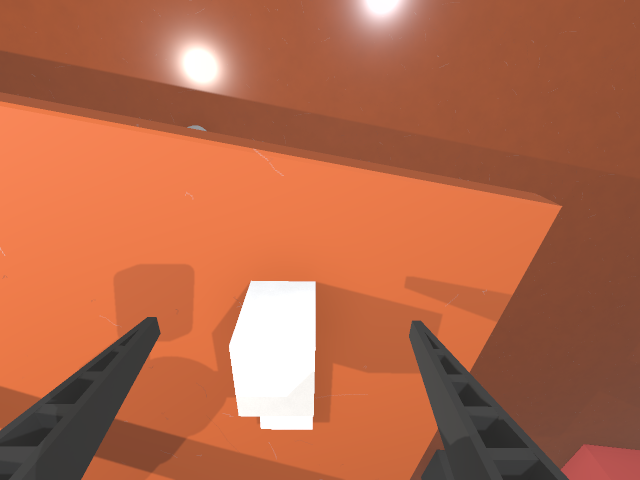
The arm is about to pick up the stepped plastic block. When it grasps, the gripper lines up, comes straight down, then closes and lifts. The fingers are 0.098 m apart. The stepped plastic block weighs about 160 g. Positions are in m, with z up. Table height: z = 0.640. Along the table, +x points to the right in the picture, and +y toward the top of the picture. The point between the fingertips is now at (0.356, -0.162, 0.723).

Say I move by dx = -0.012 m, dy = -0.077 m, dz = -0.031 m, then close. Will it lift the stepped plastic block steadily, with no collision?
Yes.

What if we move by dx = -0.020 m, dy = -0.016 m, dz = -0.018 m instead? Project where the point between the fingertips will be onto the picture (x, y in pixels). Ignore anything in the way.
(247, 327)

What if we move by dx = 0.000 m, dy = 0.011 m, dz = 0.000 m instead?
(284, 304)

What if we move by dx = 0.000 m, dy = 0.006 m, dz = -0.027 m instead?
(290, 276)

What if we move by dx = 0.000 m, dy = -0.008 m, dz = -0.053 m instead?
(294, 272)

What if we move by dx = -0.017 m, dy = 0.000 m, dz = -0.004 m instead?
(243, 320)

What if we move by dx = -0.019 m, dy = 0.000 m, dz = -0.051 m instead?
(258, 261)

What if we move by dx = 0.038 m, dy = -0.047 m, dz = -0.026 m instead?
(366, 361)

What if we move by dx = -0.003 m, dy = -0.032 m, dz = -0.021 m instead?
(285, 346)
